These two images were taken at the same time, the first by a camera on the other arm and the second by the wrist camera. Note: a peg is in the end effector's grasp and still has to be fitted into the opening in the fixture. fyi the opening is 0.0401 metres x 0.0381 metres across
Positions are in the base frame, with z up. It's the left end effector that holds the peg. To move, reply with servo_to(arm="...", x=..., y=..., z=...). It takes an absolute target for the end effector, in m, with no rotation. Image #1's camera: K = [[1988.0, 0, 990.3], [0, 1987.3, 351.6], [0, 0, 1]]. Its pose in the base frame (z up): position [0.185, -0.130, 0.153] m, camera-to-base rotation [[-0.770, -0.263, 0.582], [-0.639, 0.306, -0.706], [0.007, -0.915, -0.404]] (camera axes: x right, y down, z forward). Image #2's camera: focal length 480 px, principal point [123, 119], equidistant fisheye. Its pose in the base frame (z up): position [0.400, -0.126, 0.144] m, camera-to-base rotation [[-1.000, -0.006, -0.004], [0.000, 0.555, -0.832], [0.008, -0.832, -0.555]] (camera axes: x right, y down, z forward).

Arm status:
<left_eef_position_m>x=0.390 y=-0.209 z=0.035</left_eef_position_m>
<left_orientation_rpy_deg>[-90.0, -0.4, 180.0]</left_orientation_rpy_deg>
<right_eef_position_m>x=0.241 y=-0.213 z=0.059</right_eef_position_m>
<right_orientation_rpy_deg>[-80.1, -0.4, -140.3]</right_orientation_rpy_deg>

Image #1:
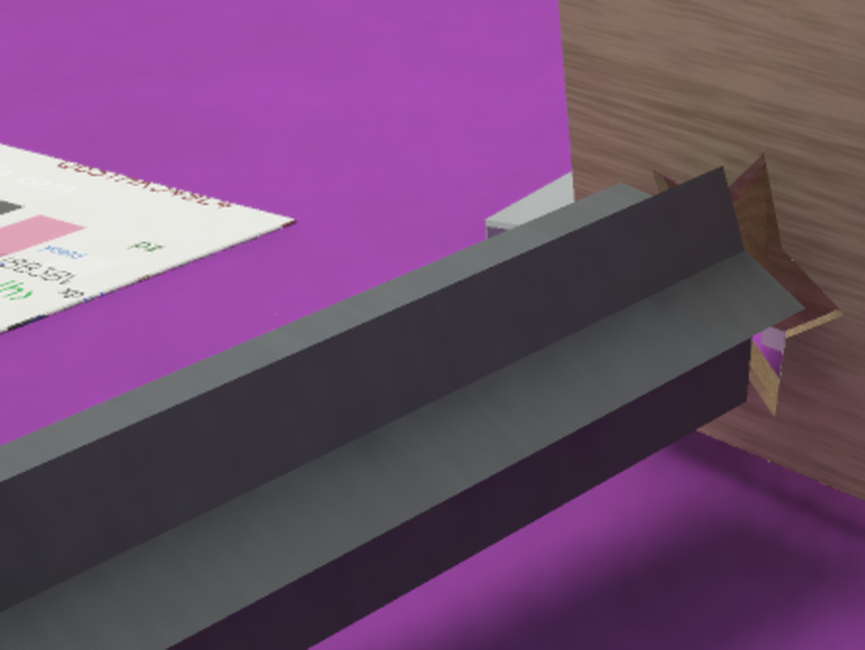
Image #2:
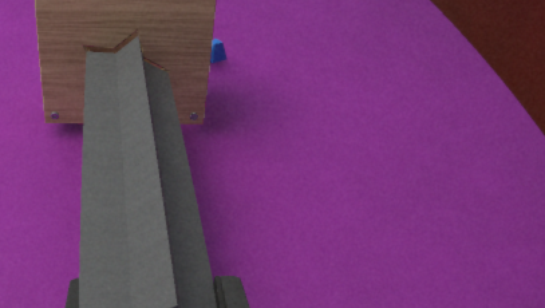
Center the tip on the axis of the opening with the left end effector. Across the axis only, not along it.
servo_to(arm="left", x=0.391, y=-0.209, z=0.033)
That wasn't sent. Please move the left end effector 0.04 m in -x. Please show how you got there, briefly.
Now at x=0.390 y=-0.209 z=0.035
Move by x=-0.040 y=0.000 z=0.000
x: 0.390 - 0.040 = 0.350
y: -0.209 + 0.000 = -0.209
z: 0.035 + 0.000 = 0.035
Answer: servo_to(arm="left", x=0.350, y=-0.209, z=0.035)
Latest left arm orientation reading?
[-90.0, -0.4, 180.0]
